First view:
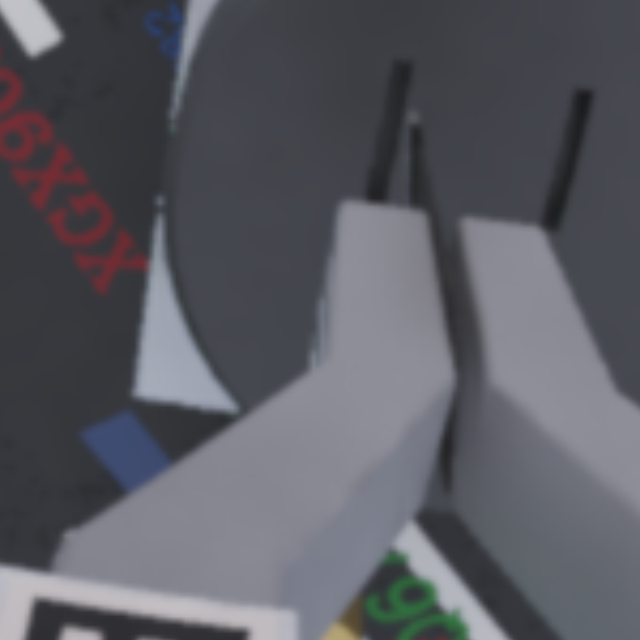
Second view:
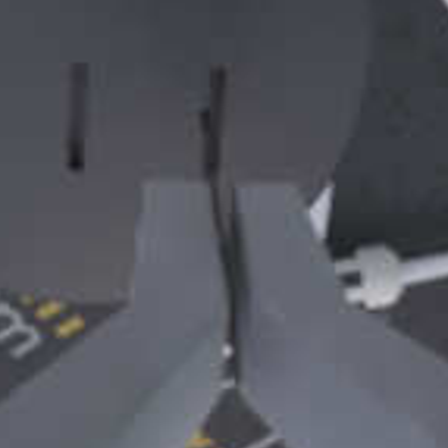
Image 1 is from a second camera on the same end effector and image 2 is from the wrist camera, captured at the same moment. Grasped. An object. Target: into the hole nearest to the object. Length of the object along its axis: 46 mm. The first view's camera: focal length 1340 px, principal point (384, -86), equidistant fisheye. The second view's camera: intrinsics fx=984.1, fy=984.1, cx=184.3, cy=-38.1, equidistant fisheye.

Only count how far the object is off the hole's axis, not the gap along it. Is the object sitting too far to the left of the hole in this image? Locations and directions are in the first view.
No
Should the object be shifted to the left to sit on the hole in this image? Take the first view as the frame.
Yes
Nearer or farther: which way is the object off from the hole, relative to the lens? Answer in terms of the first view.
Farther
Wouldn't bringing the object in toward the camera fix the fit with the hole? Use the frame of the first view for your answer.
Yes
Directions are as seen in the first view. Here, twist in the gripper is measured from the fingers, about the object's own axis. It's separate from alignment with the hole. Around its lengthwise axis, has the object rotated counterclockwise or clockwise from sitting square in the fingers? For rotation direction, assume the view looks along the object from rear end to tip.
Counterclockwise
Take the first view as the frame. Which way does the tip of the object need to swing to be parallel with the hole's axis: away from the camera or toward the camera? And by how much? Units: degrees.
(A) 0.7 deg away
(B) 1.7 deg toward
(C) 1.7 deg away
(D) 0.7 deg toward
B
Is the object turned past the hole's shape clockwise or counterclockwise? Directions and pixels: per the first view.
counterclockwise
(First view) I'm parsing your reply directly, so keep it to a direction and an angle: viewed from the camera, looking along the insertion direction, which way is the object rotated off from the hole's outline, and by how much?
counterclockwise 9.1°
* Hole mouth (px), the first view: (388, 138)
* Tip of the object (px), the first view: (409, 186)
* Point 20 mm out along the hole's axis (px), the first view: (398, 211)
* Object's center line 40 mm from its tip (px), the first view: (445, 367)
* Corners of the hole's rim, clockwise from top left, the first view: (394, 62), (413, 65), (382, 210), (364, 207)
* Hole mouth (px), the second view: (214, 124)
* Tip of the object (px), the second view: (207, 149)
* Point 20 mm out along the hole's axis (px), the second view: (224, 182)
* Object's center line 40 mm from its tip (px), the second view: (229, 308)
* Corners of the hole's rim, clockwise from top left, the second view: (211, 69), (225, 70), (216, 176), (202, 175)
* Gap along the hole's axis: 11.1 mm
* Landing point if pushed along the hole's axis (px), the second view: (202, 118)
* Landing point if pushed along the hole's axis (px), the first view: (403, 147)
